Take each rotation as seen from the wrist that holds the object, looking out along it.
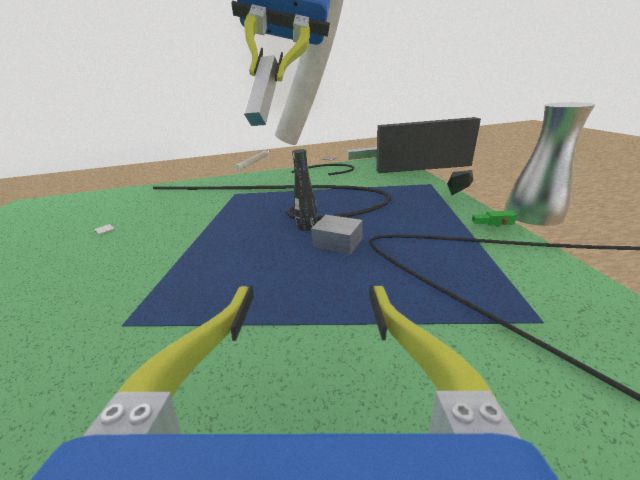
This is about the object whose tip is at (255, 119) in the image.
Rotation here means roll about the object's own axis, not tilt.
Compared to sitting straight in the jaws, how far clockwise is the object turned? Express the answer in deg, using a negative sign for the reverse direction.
21
